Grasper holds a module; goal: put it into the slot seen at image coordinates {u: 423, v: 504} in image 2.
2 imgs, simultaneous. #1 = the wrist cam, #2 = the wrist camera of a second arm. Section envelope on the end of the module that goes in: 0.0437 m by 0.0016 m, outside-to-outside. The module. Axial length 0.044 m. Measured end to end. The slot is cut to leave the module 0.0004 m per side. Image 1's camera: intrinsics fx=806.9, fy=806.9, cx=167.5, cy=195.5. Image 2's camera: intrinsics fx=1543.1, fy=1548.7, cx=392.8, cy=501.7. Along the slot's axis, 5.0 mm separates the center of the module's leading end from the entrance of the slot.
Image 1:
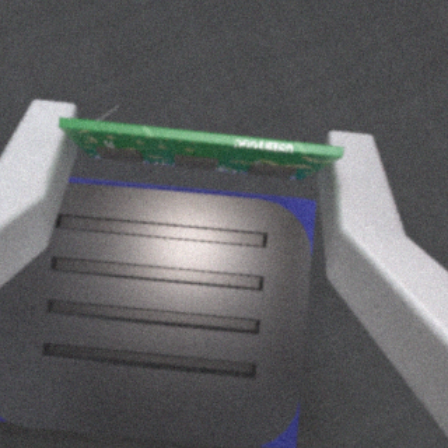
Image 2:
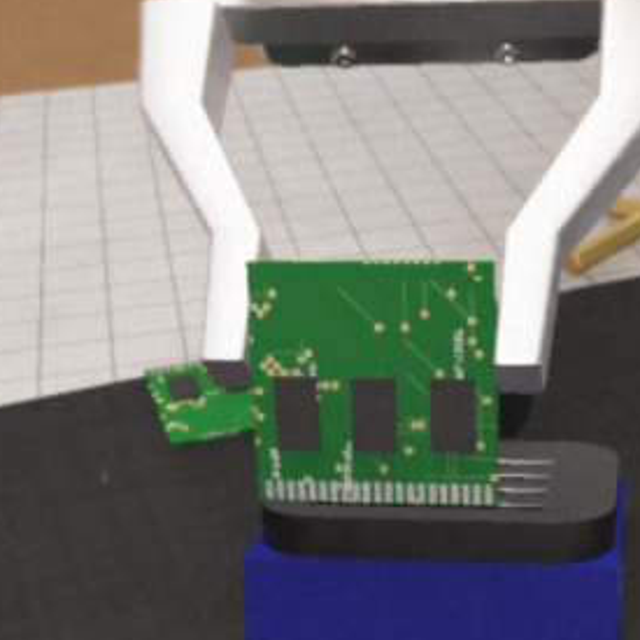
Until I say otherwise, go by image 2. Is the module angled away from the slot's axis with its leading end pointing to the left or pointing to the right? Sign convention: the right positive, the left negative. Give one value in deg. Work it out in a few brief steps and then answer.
Leading end at (378, 502)
30 mm back along its center line: (371, 338)
If it were straight, that would be at (372, 338)
The difference has a component of 1.0 px to the left
At about 5.73 px/mm, that's 1.0 / 5.73 = 0.2 mm
Its rear end leans asin(0.2 / 30) = 0° that way
Answer: 0
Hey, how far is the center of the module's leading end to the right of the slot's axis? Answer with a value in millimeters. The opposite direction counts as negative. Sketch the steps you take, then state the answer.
Leading end at (378, 502), slot at (423, 504)
Gap along the axis ≈ 5.0 mm
Pushed straight in, it lands at (378, 528)
Its miss has a component of 45.6 px to the left
Scale that way ≈ 5.38 px/mm
Offset = 45.6 / 5.38 = 8.5 mm
Answer: -8.5
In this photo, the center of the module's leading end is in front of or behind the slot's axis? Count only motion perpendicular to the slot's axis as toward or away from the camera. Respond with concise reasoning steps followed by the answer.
Leading end at (378, 502), slot at (423, 504)
Gap along the axis ≈ 5.0 mm
Pushed straight in, it lands at (378, 528)
Its miss has a component of 22.8 px toward the viewer
Scale that way ≈ 1.77 px/mm
Offset = 22.8 / 1.77 = 12.9 mm
Answer: in front
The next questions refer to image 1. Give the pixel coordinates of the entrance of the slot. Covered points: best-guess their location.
(160, 230)
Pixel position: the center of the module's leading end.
(196, 164)
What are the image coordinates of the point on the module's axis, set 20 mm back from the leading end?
(197, 154)
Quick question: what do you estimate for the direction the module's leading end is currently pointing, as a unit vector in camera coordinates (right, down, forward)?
[0.02, 0.06, 1.00]
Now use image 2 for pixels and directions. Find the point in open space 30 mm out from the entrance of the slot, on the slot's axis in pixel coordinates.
(420, 349)
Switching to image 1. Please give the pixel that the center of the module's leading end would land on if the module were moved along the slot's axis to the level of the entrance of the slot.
(195, 167)
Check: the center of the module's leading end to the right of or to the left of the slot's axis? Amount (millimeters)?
7.5 mm right
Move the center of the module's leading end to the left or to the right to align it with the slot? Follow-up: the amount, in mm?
7.5 mm left
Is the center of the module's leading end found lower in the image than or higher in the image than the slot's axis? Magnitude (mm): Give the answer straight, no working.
13.5 mm higher
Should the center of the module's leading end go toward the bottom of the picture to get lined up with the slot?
yes
